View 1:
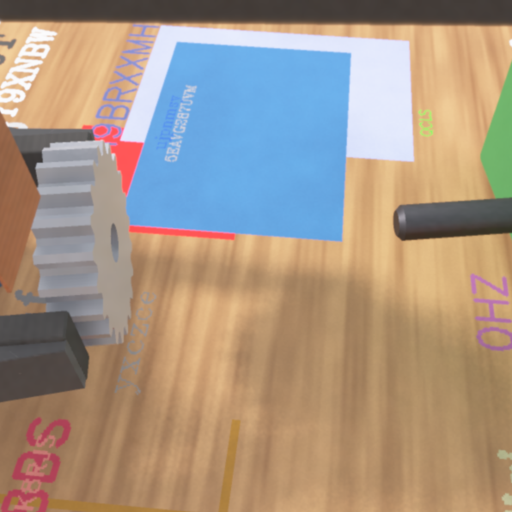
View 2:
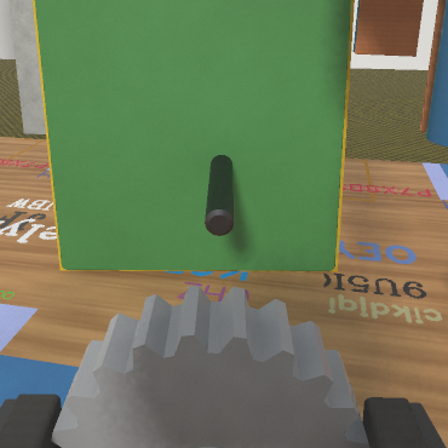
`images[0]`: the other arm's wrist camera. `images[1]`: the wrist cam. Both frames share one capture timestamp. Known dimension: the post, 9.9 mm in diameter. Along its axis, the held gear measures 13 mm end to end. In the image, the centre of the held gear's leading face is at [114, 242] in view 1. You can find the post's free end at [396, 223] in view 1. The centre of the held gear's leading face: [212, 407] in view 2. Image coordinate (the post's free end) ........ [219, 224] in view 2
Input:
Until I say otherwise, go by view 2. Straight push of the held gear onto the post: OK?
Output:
Yes. It's lined up and straight, so guide it straight on.

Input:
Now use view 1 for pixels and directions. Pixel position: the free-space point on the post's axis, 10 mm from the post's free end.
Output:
[359, 225]

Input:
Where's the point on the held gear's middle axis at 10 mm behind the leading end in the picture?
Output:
[76, 245]

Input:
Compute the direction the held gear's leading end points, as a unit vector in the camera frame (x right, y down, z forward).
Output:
[1.00, -0.07, 0.07]

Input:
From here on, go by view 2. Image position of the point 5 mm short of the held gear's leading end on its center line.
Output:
[211, 429]

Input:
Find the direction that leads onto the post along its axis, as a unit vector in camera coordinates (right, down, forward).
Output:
[0.02, -0.27, 0.96]

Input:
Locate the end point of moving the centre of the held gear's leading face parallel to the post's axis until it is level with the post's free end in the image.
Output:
[219, 224]

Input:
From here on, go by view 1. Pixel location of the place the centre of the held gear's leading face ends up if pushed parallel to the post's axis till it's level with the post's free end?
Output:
[396, 223]
